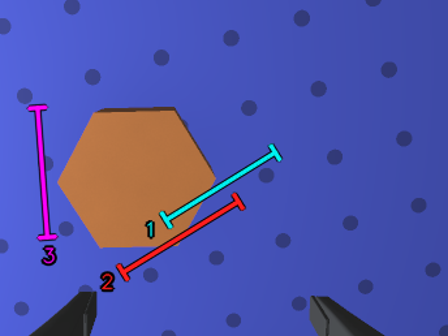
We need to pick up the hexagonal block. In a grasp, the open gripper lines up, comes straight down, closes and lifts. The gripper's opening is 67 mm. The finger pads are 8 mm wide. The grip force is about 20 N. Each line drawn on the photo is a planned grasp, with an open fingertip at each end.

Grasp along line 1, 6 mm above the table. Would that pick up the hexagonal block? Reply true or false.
false
